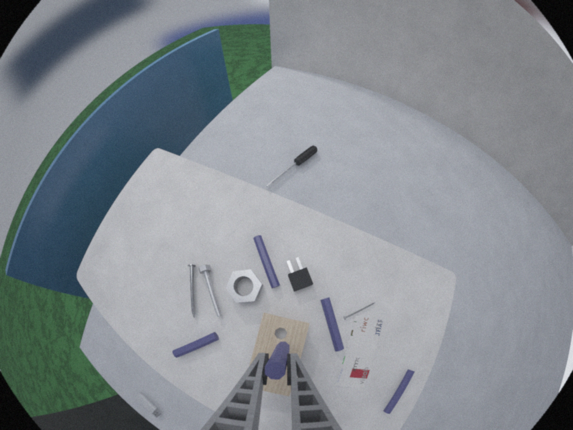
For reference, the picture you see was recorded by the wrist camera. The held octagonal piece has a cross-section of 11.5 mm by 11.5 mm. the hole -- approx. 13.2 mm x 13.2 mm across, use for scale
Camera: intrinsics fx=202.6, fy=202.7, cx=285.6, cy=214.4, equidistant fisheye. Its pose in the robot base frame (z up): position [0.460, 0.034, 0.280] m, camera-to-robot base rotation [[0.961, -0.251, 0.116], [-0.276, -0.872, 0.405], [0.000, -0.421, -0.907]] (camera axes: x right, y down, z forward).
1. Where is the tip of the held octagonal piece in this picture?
(283, 347)

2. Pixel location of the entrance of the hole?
(280, 333)

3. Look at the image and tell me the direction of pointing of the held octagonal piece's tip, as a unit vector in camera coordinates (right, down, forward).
[0.05, 0.43, 0.90]

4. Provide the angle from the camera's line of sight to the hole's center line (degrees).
8.7°

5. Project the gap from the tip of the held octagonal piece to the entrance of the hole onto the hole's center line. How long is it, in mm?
Unclear when looking along the axis: probably 37 to 61 mm. A look from the side would help.

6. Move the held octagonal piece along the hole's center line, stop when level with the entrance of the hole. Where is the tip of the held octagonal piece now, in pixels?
(283, 339)

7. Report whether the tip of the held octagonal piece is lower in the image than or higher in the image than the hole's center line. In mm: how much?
lower, 7 mm

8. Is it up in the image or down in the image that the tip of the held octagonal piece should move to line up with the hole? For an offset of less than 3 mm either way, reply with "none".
up

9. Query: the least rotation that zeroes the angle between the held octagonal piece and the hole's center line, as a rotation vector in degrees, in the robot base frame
[1, 3, 0]

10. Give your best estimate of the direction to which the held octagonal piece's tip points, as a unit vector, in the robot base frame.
[0.05, -0.02, -1.00]

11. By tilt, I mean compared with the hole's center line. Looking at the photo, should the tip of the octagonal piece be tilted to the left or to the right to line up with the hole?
To the left.

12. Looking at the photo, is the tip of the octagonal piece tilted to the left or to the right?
To the right.

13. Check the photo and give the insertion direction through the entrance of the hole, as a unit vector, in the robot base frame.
[0.00, 0.00, -1.00]
